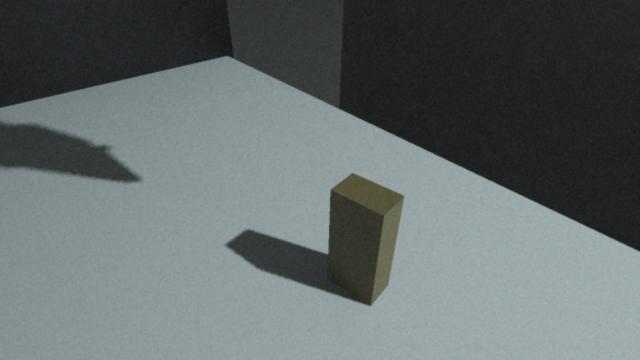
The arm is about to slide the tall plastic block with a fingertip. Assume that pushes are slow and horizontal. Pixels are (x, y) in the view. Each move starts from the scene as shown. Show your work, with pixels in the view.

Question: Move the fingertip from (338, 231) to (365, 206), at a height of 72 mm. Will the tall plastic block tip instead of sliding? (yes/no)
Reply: Center of mass: (361, 241)
The push is 72 mm up, and the edge of the base is 12 mm past the center of mass.
Tipping takes table friction over about 0.2, and most tables have more.
Answer: yes

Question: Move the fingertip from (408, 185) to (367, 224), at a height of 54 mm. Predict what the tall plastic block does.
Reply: Center of mass: (361, 241)
The push is 54 mm up, and the edge of the base is 12 mm past the center of mass.
Tipping takes table friction over about 0.2, and most tables have more.
Answer: It starts to tip over.
